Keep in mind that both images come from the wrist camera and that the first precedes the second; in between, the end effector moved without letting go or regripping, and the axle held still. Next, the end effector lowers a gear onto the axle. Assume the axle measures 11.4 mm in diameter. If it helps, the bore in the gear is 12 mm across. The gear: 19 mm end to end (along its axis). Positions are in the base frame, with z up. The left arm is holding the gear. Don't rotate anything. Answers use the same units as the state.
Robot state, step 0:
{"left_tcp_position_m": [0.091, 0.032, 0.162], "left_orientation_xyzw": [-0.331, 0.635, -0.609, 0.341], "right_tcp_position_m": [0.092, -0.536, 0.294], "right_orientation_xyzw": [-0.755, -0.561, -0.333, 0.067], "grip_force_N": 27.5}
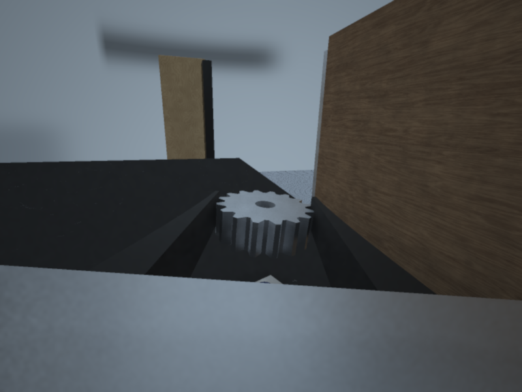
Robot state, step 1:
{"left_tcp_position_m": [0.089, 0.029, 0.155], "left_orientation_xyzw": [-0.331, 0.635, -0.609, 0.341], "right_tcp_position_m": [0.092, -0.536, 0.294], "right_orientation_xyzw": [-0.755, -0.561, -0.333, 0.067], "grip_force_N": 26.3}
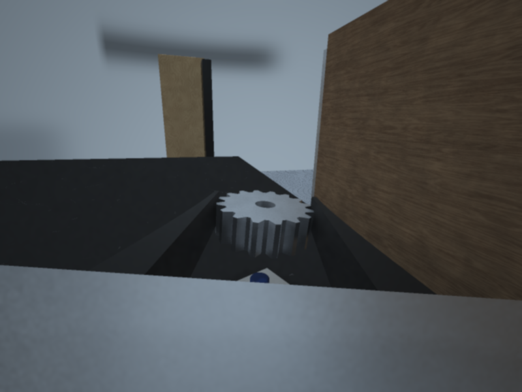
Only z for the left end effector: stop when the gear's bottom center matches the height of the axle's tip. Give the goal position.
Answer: [0.089, 0.029, 0.133]
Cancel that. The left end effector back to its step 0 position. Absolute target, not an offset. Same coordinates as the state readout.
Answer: [0.091, 0.032, 0.162]
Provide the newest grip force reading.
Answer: 26.3 N
